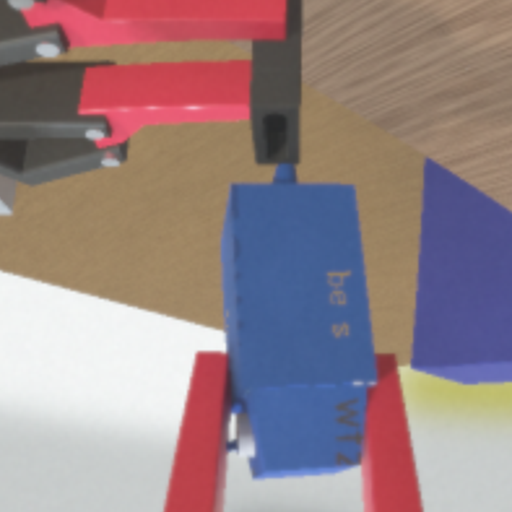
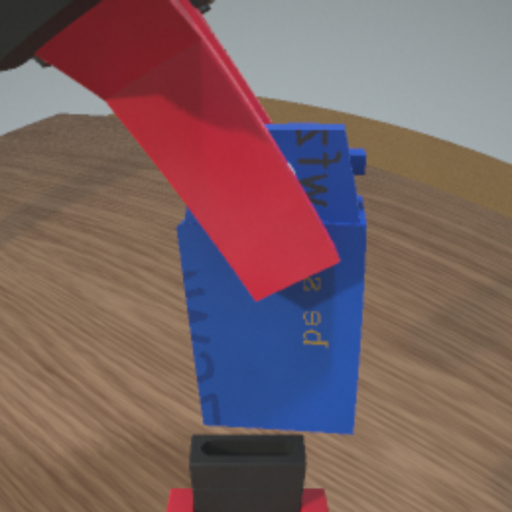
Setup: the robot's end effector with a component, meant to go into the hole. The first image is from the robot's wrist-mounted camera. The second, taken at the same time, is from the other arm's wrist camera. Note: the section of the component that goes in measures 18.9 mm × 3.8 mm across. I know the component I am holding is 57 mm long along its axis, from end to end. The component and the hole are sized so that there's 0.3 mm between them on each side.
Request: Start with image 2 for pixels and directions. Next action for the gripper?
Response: Swing the component's tail end 4° right and 5° closer to the camera, pivoting on its leading end. Twist it 10° counterclockwise, as seen from its tail end. Shift the component 7.5 mm left and 1.2 mm closer to the camera. Then slide it straight in.
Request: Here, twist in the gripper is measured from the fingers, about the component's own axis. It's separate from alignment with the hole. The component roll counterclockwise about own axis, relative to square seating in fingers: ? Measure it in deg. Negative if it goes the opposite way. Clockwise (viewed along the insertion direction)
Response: -9
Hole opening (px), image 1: [276, 138]
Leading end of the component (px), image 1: [280, 185]
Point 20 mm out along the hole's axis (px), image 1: [273, 234]
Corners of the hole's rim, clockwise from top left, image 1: [262, 113], [287, 114], [288, 160], [266, 160]
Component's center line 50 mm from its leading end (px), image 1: [300, 436]
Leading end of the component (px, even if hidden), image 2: [284, 421]
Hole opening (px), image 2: [247, 447]
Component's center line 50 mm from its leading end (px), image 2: [276, 166]
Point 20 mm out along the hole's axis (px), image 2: [247, 370]
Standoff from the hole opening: 6.6 mm
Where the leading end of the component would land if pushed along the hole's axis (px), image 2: [283, 445]
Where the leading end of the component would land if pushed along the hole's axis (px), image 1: [281, 156]
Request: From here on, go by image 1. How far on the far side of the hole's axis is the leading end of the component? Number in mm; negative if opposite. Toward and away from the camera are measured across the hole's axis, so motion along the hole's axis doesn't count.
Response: 7.5
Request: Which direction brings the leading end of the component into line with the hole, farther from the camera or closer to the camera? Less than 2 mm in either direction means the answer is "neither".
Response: Closer
